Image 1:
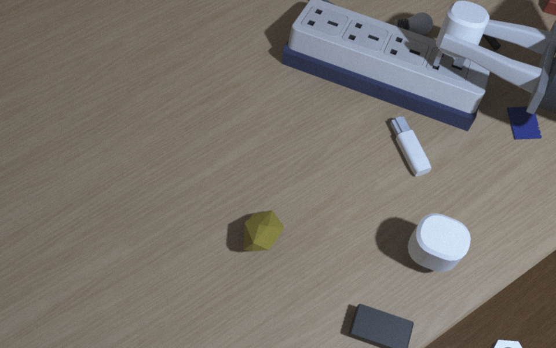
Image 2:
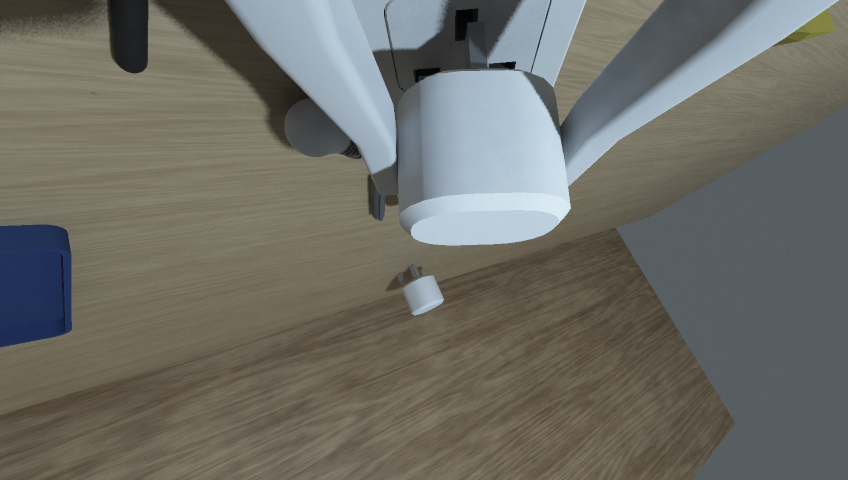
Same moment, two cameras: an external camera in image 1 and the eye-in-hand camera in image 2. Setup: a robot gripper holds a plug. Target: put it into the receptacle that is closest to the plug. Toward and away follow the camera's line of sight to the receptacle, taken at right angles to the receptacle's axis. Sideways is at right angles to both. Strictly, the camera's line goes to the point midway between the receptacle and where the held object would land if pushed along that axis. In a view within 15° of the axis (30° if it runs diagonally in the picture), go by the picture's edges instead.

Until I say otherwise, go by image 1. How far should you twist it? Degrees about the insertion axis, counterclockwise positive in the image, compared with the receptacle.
+4
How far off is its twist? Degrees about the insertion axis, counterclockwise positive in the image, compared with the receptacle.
-4
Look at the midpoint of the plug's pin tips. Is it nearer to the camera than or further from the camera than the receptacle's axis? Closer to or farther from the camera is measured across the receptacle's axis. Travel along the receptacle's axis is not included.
Nearer
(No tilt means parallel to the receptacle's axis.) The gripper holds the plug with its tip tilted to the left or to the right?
The tip is tilted to the right.
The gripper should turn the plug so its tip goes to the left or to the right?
So the tip goes to the left.
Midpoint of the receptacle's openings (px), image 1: [448, 64]
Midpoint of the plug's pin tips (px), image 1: [449, 62]
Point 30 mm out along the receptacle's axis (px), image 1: [461, 35]
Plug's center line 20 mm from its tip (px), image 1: [457, 42]
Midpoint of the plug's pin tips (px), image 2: [469, 54]
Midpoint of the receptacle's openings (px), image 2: [465, 48]
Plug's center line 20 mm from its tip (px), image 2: [474, 120]
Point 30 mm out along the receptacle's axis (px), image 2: [473, 145]
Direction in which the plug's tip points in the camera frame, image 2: [-0.03, -0.97, 0.25]
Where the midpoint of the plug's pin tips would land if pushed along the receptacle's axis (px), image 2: [469, 47]
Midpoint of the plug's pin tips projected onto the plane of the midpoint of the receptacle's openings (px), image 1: [448, 64]
